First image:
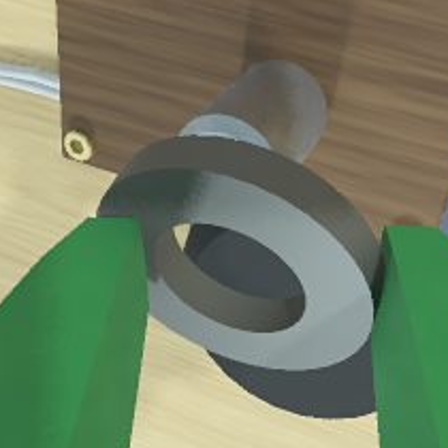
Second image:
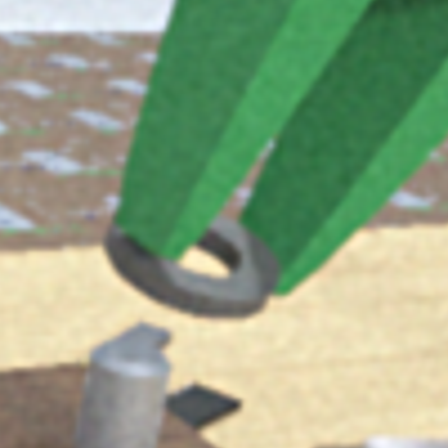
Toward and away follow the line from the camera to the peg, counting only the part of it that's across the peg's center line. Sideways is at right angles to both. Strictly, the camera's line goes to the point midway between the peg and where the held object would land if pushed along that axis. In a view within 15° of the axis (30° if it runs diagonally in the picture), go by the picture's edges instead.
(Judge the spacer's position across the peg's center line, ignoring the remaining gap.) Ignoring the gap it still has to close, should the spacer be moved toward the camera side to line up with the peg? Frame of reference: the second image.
Yes
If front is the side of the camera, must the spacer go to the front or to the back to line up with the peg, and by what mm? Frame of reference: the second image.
To the front, 8 mm.
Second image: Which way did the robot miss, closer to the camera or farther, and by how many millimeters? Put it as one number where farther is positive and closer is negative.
+8 mm
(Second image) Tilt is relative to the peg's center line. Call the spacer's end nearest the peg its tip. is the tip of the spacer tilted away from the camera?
yes
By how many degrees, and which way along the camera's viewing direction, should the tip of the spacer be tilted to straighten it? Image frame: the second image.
11° toward the camera
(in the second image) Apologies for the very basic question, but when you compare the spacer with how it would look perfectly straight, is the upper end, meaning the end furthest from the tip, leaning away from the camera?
No
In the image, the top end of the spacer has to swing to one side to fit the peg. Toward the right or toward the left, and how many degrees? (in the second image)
Toward the left, 11°
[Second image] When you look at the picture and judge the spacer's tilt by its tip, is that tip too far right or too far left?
The tip is too far left.
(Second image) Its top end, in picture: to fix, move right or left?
left
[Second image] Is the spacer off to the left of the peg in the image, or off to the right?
It's off to the right.
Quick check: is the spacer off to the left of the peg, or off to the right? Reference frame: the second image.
It's off to the right.
